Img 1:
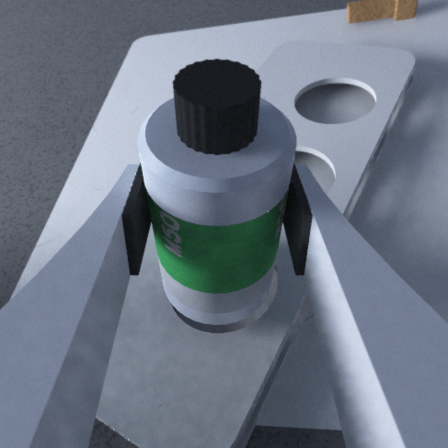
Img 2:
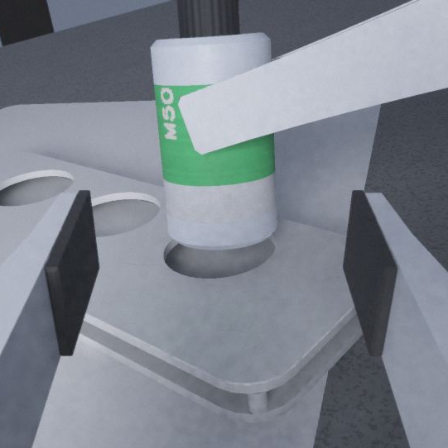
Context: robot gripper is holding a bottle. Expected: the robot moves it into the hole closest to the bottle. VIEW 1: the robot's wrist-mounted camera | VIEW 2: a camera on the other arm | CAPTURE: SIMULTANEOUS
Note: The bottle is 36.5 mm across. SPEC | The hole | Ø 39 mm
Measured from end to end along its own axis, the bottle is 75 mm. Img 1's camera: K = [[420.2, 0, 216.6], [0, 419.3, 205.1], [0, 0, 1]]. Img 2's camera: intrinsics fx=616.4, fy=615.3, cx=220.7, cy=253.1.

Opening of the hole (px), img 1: (222, 281)
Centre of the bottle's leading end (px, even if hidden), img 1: (217, 277)
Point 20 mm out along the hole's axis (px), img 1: (211, 247)
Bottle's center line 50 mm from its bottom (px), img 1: (217, 170)
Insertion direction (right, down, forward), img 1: [0.18, 0.67, 0.72]
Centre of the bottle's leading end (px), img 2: (223, 233)
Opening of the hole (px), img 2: (219, 247)
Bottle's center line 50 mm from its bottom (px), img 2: (212, 80)
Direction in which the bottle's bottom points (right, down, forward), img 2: [0.06, 0.94, 0.34]
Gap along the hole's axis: 6.0 mm
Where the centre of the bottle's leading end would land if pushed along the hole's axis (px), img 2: (224, 248)
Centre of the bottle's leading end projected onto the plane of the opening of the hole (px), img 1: (220, 286)

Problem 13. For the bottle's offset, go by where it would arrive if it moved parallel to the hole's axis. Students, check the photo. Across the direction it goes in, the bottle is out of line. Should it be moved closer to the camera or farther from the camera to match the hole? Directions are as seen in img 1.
Farther

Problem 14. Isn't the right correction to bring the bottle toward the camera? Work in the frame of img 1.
No

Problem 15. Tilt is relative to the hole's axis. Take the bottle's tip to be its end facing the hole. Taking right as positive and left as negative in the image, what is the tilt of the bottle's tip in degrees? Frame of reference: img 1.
-10°

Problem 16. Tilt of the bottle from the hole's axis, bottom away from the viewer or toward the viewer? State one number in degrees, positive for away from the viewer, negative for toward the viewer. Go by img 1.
4

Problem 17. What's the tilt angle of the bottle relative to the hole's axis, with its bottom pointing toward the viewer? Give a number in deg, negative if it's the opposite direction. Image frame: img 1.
-4

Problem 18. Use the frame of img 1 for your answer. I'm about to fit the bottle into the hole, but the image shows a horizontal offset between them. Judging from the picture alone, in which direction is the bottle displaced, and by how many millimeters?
Left, 1.3 mm.

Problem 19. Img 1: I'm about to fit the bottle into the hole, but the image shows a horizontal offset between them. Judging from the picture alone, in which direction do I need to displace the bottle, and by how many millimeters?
Right, 1.3 mm.
